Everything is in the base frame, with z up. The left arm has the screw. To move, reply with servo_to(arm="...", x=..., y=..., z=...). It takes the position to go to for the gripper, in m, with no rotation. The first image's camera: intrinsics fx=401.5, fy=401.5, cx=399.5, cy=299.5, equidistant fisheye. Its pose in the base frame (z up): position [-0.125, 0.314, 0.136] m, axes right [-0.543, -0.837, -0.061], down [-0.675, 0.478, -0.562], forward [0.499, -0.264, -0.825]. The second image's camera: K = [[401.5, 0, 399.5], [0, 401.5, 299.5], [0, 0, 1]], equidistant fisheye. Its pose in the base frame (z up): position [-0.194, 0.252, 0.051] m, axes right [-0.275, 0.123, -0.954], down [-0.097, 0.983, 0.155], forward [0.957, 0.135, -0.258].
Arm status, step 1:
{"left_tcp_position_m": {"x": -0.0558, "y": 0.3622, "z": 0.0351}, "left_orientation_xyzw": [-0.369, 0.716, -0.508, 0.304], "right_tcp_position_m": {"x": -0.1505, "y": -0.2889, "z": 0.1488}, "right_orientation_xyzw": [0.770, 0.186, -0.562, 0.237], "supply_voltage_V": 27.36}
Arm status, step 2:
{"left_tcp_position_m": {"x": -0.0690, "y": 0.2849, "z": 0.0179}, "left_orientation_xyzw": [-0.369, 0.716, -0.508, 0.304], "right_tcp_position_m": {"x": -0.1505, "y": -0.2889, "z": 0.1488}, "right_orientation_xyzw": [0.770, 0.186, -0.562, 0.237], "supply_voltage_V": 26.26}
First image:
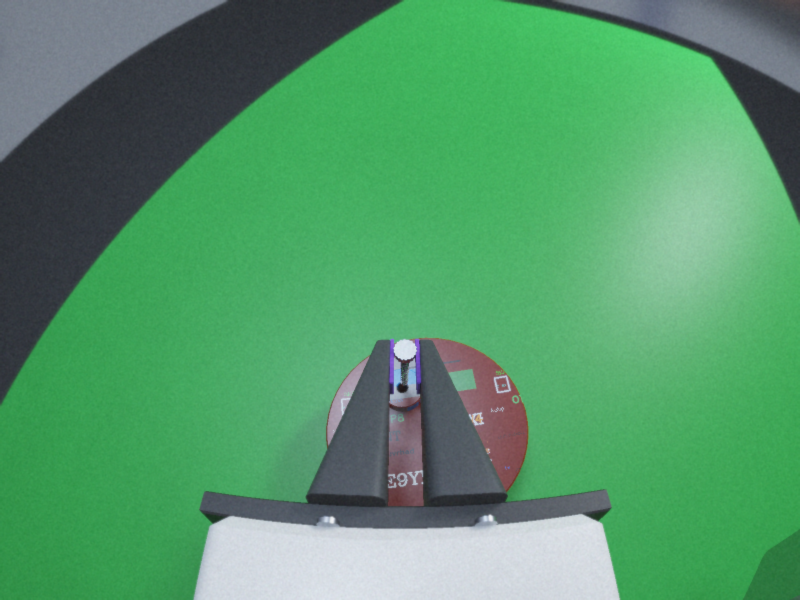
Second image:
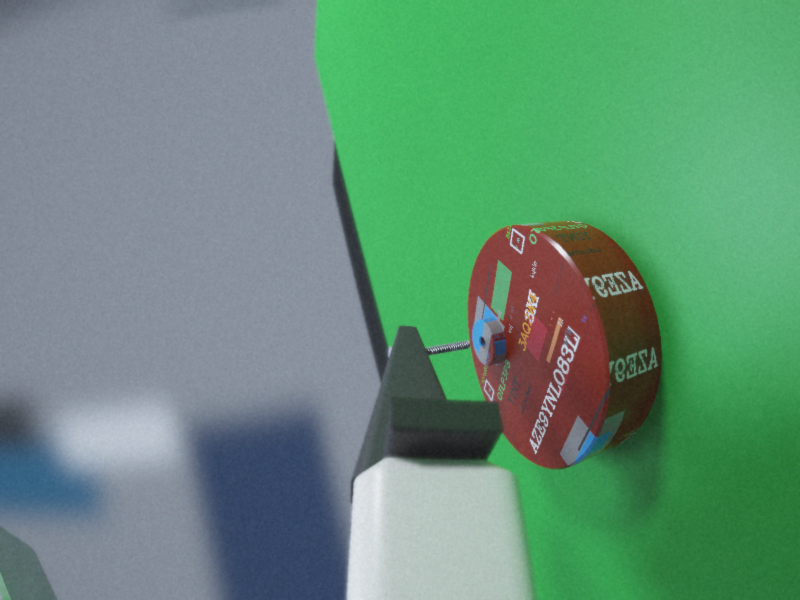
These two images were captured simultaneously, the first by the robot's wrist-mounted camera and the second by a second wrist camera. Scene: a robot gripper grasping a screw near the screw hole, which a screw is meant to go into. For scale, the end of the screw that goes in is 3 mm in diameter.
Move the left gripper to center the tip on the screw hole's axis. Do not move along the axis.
servo_to(arm="left", x=-0.0682, y=0.2857, z=0.0179)
